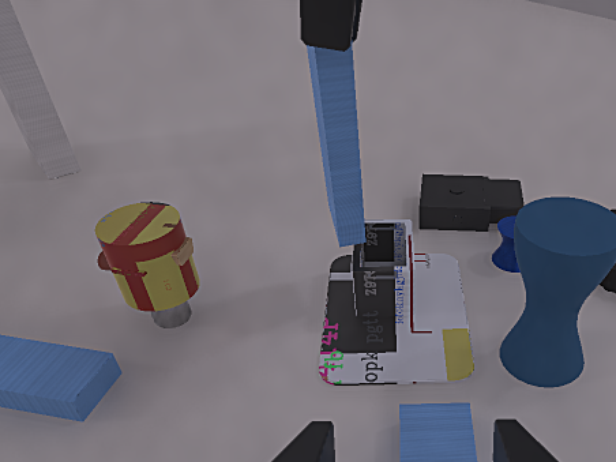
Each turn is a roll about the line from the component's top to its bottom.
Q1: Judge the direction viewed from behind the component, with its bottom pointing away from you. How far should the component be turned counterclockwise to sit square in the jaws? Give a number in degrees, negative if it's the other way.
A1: -13.5
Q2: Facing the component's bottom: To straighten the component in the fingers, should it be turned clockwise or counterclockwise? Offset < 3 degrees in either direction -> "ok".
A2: counterclockwise
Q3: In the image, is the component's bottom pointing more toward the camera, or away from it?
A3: away
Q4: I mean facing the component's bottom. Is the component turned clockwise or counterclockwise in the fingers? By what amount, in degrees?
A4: clockwise, 13.5 degrees
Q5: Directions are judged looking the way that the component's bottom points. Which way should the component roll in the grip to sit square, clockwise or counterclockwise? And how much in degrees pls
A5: clockwise, 13.5 degrees
